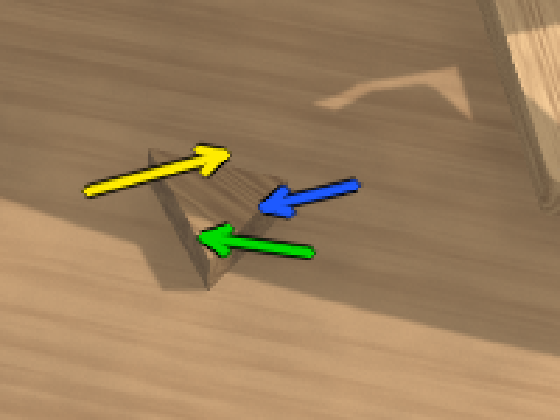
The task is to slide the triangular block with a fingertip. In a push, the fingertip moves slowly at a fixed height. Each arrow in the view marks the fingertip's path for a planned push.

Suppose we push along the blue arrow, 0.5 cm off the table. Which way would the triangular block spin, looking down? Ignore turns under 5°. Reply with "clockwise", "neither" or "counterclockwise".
neither

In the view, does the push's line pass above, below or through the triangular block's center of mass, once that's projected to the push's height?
Through it

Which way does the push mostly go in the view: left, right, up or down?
left
